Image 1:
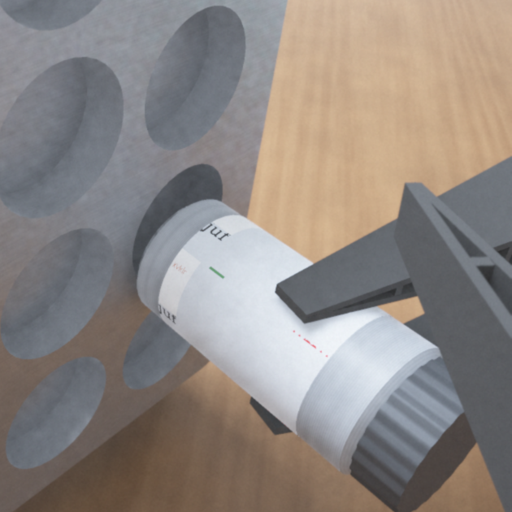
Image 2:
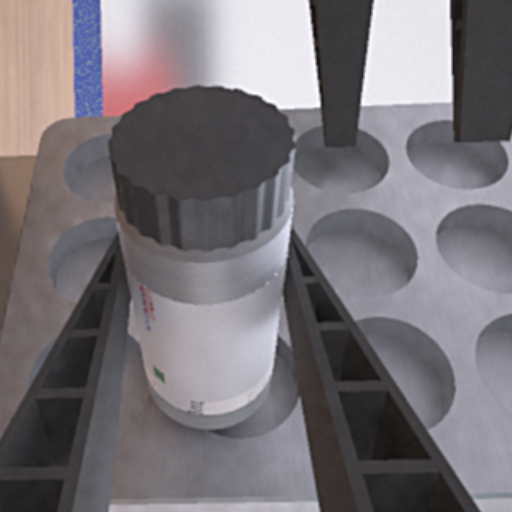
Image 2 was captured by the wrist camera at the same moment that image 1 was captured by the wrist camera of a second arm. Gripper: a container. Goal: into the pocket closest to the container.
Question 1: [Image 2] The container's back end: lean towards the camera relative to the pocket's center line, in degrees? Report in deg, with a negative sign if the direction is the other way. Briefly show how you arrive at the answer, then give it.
If it were straight, the container would be seen about 24° from end-on
It's seen about 30° from end-on
Its back end leans 30 - 24 = 6° further from the camera, so its leading end points nearer to the camera
So: -6

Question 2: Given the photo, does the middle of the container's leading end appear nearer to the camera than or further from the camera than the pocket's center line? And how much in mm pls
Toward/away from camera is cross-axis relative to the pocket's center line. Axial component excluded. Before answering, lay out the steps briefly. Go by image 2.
Image 2: leading end at (209, 374), pocket at (237, 376)
Image 1: leading end at (181, 251), pocket at (179, 225)
Let g be the gap along the axis, d the offset away from image 2's camera, and s the offset to the right in image 2
s ≈ -8.2 mm
In image 2 it looks -0.2 mm out along the axis: 0.4 g + 0.91 d + 0.06 s = -0.2
In image 1 it looks 4.2 mm out along the axis: 0.87 g - 0.38 d - 0.31 s = 4.2
Solving: g = 1.7 mm, d = -0.4 mm
So: 0.4 mm nearer

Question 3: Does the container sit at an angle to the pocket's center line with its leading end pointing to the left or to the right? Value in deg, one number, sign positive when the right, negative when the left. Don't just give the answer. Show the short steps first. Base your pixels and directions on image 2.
Leading end at (209, 374)
50 mm back along its center line: (205, 258)
If it were straight, that would be at (205, 277)
The difference has a component of 1.6 px to the left
At about 4.64 px/mm, that's 1.6 / 4.64 = 0.3 mm
Its back end leans asin(0.3 / 50) = 0° that way
So: 0

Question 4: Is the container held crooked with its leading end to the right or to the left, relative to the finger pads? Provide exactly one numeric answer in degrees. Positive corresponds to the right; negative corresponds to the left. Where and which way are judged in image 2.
0

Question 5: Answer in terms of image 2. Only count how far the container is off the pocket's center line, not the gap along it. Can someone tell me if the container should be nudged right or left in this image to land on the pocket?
It should be nudged right.

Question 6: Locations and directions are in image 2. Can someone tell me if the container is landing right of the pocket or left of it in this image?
It's landing left of it.
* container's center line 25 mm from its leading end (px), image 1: (247, 302)
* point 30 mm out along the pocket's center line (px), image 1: (270, 280)
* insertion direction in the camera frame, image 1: [-0.69, -0.46, 0.56]
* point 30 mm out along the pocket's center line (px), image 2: (241, 325)
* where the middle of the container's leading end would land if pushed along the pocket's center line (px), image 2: (209, 376)
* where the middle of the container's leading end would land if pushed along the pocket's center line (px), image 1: (176, 248)

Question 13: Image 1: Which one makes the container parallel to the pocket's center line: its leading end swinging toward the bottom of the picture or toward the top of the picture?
down

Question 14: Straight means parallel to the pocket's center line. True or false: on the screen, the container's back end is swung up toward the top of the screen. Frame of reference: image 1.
False
